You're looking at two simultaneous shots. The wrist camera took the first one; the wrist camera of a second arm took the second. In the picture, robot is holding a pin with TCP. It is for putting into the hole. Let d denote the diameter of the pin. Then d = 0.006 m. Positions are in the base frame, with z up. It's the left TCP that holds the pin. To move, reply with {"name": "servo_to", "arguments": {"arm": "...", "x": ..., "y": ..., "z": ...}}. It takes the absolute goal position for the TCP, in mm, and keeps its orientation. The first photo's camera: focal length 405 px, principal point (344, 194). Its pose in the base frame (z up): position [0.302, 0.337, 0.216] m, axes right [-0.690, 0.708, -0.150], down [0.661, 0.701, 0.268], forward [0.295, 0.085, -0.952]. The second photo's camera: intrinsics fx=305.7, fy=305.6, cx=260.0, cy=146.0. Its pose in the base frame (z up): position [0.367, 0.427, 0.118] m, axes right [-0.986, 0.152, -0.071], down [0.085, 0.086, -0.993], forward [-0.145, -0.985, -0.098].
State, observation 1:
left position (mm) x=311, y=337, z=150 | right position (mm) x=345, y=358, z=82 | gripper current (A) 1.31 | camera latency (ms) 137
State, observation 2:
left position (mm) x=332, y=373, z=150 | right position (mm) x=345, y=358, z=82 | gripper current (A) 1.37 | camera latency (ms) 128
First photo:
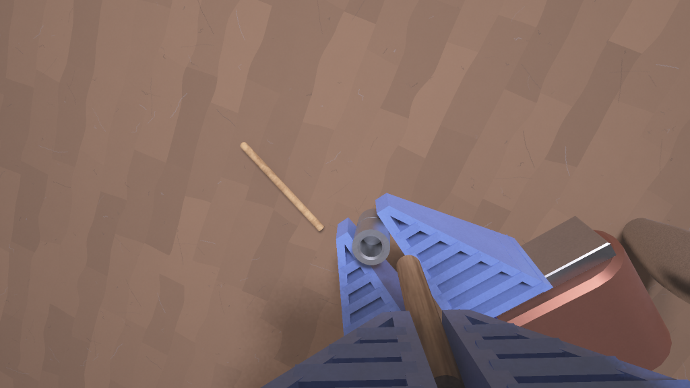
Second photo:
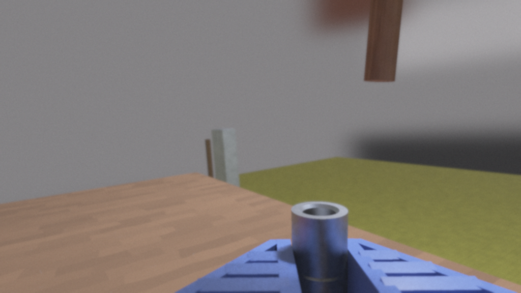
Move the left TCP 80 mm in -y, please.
{"name": "servo_to", "arguments": {"arm": "left", "x": 332, "y": 293, "z": 150}}
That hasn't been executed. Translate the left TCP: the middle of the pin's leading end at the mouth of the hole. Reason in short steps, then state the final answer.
Now at x=332, y=373, z=150
Move by x=13, y=-3, z=-26
x: 332 + 13 = 345
y: 373 - 3 = 370
z: 150 - 26 = 124
=> {"name": "servo_to", "arguments": {"arm": "left", "x": 345, "y": 370, "z": 124}}
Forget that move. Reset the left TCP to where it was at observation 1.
{"name": "servo_to", "arguments": {"arm": "left", "x": 311, "y": 337, "z": 150}}
